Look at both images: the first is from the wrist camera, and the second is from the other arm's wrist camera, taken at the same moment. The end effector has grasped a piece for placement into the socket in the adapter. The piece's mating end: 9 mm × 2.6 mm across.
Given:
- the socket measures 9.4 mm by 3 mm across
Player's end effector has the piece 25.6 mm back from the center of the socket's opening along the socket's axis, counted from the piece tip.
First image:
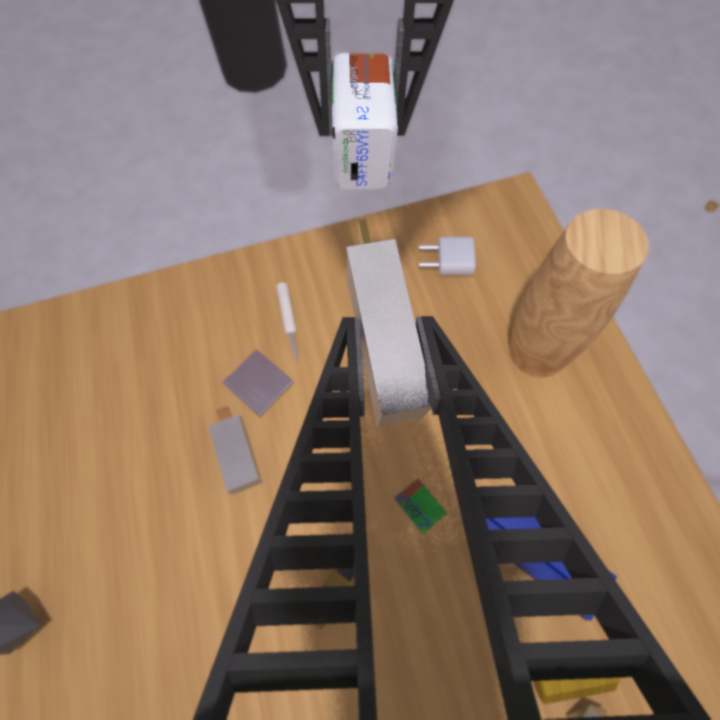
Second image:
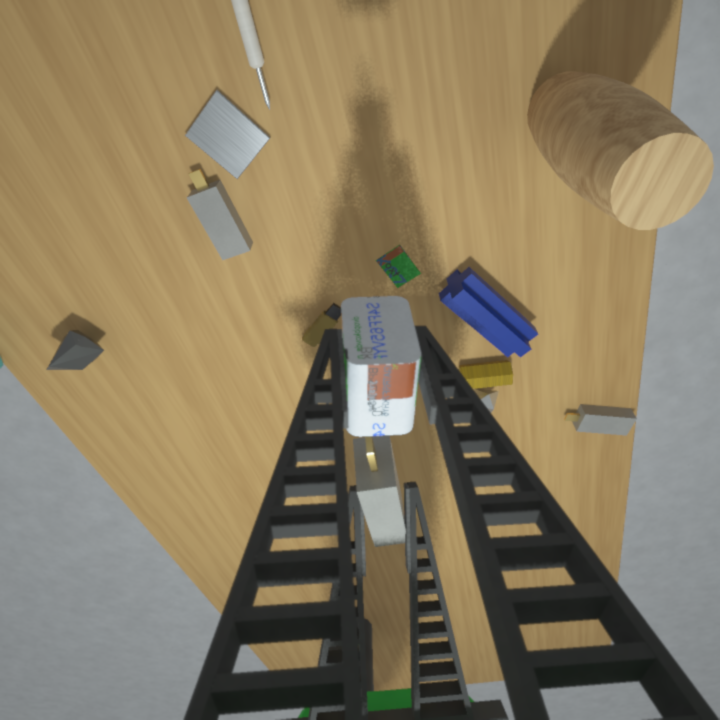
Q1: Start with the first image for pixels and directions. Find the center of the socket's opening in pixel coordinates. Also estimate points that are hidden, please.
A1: (354, 171)

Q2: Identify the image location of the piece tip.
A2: (361, 225)

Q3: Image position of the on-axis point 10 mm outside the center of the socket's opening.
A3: (355, 194)

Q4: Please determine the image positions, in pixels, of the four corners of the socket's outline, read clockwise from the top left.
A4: (350, 162), (358, 162), (358, 180), (350, 180)

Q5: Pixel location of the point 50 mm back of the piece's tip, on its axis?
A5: (391, 363)

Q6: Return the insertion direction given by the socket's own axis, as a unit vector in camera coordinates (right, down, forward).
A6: [-0.03, -0.93, 0.36]

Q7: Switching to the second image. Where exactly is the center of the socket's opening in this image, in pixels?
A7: (364, 390)

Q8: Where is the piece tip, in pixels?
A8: (369, 443)

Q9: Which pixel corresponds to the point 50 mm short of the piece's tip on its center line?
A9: (384, 503)

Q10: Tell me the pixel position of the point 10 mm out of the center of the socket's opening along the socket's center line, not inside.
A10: (364, 410)

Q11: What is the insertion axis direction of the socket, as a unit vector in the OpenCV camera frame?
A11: [0.01, -0.75, -0.66]

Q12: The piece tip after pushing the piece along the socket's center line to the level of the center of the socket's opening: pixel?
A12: (370, 396)

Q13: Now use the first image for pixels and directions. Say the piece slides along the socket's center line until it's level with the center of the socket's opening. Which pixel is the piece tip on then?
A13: (359, 166)

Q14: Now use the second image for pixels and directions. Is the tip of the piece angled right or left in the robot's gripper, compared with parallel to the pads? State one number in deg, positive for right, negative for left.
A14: -10

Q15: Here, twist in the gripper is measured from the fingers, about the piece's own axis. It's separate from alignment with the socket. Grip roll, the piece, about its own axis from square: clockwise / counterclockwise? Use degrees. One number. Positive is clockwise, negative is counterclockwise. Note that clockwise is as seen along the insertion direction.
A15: 0

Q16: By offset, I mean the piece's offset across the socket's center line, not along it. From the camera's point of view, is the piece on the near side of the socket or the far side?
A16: The near side.

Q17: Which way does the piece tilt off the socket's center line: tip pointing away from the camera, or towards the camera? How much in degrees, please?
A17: Towards, 7 degrees

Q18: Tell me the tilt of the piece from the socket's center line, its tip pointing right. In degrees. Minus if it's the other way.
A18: -9

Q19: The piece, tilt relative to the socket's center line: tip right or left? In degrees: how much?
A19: Left, 9 degrees

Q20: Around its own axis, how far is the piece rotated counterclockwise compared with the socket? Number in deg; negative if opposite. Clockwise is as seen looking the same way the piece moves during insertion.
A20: 0

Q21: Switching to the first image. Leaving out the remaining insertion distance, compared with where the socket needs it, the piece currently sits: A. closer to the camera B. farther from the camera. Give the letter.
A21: A

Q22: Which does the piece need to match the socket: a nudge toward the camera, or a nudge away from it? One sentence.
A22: It needs a nudge away from the camera.
